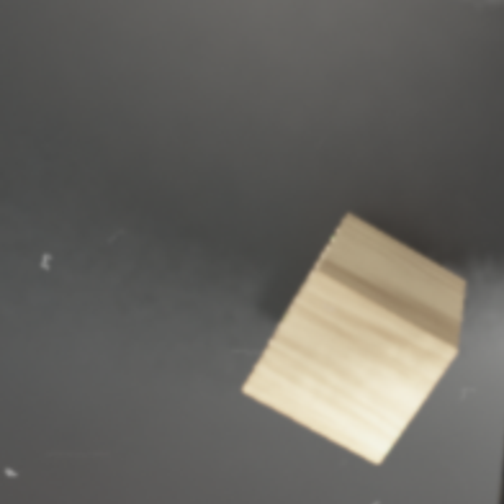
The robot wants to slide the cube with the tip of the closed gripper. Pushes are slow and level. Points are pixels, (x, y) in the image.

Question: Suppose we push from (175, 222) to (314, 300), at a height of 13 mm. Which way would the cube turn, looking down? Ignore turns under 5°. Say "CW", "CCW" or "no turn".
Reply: no turn
